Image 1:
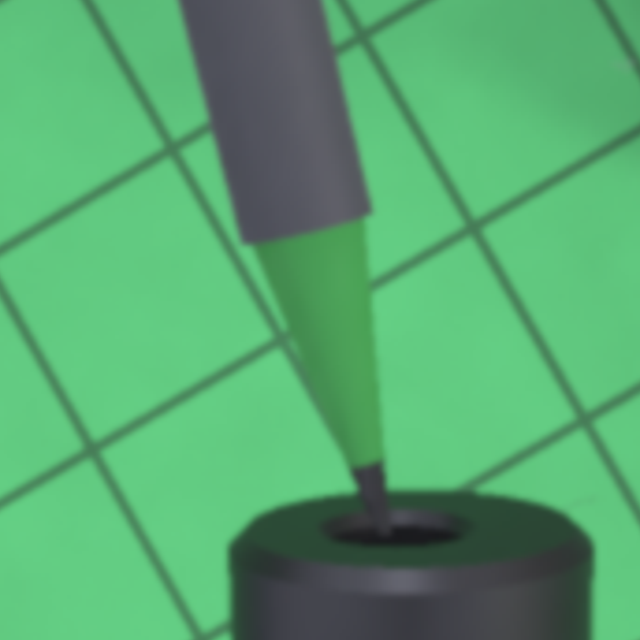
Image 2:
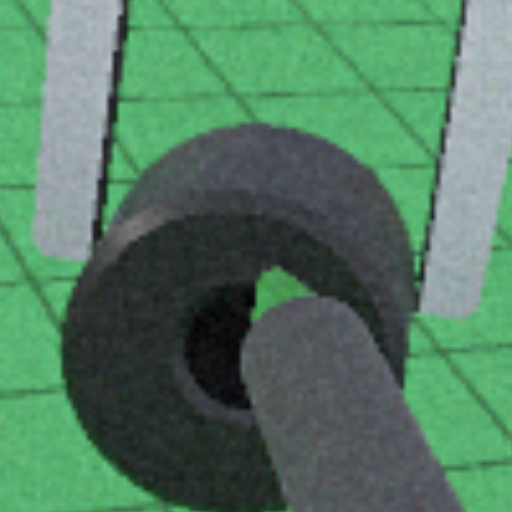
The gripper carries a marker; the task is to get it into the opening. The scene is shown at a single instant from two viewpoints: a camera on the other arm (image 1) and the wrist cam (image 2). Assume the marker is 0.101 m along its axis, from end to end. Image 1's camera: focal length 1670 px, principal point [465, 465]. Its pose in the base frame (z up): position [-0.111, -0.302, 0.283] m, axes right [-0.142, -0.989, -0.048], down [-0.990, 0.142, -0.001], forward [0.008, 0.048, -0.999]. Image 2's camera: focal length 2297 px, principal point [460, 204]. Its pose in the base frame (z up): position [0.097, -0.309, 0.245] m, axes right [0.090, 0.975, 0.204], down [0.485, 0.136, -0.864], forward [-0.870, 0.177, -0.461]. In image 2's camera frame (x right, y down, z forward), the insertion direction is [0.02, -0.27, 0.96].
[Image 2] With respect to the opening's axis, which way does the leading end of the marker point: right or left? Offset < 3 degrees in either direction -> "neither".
Left
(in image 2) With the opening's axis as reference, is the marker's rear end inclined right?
Yes
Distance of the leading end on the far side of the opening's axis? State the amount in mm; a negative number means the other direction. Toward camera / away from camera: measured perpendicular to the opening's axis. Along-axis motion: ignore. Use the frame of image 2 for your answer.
-11.2
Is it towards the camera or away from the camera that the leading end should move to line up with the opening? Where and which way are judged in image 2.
Away
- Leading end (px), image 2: [265, 265]
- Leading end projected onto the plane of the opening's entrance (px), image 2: [267, 259]
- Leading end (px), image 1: [383, 534]
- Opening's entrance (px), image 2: [246, 355]
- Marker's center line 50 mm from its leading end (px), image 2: [341, 435]
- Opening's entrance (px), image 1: [396, 527]
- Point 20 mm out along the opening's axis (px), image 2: [224, 422]
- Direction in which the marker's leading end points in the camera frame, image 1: [0.22, 0.95, 0.23]
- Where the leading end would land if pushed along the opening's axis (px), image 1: [384, 555]
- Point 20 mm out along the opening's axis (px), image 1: [395, 335]
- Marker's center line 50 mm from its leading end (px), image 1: [253, 12]
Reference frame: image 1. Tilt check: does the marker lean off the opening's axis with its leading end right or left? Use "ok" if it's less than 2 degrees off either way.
Right
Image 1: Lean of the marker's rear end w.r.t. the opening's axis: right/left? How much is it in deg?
Left, 13.0 degrees
